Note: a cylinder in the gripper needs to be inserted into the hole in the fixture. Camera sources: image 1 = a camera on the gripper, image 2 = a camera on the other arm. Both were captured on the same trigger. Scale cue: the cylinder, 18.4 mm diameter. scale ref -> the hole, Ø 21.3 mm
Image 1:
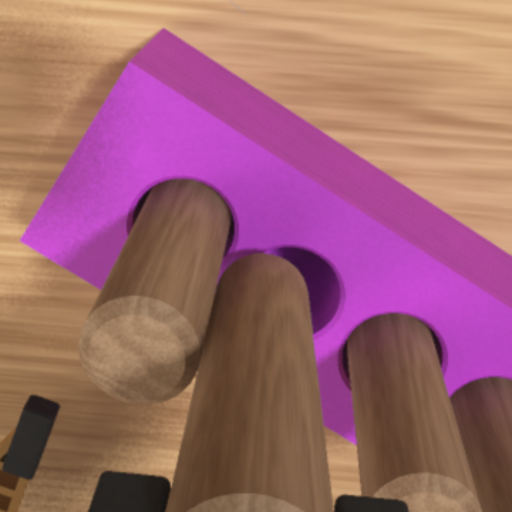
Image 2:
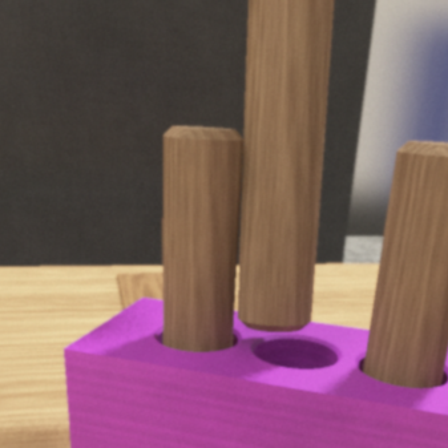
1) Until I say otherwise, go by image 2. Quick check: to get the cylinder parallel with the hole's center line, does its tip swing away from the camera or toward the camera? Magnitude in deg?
8° away
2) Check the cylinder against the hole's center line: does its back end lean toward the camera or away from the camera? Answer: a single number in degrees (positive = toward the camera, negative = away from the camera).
-8
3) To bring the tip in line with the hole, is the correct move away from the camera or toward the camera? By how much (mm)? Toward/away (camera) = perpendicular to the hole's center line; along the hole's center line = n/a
0 mm
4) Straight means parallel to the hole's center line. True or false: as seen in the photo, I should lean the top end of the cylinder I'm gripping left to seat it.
False
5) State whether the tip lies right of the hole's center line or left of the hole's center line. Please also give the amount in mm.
6 mm left
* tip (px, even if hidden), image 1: [261, 295]
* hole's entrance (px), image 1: [289, 295]
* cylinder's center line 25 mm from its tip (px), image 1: [259, 340]
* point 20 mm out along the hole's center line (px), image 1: [287, 344]
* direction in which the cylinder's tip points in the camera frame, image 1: [0.04, -0.17, 0.98]
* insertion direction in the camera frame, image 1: [0.07, -0.31, 0.95]
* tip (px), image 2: [273, 326]
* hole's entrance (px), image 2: [296, 350]
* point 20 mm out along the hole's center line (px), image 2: [304, 272]
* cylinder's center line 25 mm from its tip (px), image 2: [279, 223]
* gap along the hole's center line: 6 mm
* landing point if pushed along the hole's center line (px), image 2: [272, 347]
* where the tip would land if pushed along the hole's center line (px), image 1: [263, 282]
